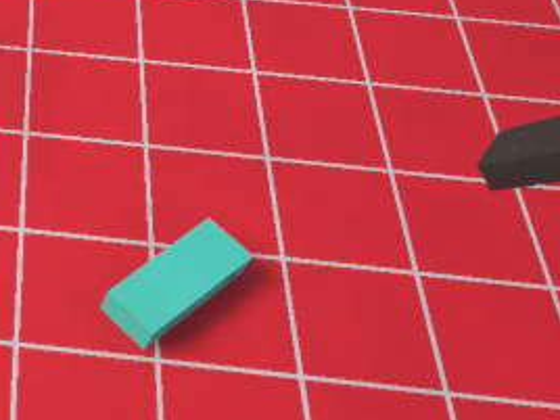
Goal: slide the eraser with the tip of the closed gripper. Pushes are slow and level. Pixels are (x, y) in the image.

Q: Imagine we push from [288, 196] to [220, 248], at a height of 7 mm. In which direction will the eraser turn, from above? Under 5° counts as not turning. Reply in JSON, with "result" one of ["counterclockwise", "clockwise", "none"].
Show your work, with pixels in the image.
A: In the image, it goes mostly left.
The center of mass is at [176, 282].
The push's line passes through the center of mass.
Pushing left, through the center of mass, slides it with almost no turn.
Answer: {"result": "none"}
